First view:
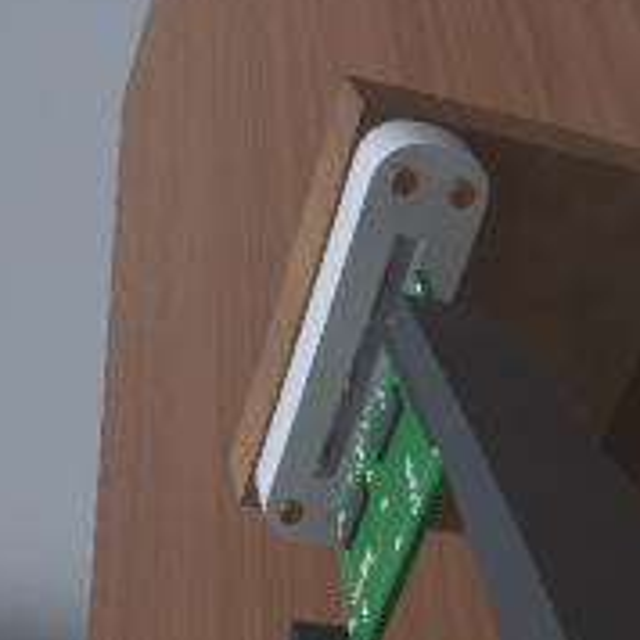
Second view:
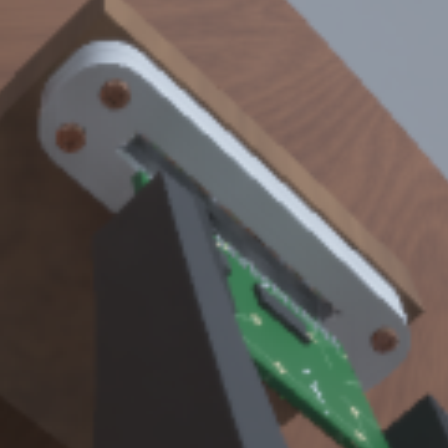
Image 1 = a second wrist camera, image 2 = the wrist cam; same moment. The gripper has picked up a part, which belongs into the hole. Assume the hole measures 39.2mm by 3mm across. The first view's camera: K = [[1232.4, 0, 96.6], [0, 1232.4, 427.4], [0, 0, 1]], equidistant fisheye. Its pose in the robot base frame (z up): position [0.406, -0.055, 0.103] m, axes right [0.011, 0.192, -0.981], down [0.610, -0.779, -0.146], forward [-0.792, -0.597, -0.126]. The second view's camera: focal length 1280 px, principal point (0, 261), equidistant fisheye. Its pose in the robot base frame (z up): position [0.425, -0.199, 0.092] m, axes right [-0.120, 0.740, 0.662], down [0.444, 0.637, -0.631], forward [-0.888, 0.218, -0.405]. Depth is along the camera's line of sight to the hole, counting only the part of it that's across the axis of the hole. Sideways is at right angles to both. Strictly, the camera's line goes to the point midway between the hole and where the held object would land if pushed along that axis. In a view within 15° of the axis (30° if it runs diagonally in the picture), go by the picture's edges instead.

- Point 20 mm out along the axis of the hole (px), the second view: (248, 313)
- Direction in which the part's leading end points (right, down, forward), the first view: [0.07, -0.54, 0.84]
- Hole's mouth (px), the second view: (233, 235)
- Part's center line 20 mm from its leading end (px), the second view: (267, 335)
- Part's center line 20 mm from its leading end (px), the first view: (397, 480)
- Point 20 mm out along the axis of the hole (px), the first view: (399, 449)
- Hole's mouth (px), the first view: (366, 367)

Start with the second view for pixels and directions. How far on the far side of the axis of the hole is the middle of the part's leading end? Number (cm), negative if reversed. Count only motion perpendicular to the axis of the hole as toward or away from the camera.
0.0

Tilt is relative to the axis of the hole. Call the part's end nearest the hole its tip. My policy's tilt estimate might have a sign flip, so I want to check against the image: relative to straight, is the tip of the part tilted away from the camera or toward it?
The tip is tilted away from the camera.
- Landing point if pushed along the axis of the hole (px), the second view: (235, 236)
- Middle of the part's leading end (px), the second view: (240, 262)
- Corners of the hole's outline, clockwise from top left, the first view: (399, 239), (419, 243), (335, 481), (316, 478)

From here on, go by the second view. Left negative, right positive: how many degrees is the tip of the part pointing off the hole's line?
-4°

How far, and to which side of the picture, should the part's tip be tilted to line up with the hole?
4° to the right

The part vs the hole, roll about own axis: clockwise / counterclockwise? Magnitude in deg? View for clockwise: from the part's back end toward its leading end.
1 degree counterclockwise
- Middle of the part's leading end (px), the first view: (377, 393)
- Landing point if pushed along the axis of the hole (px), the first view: (366, 365)
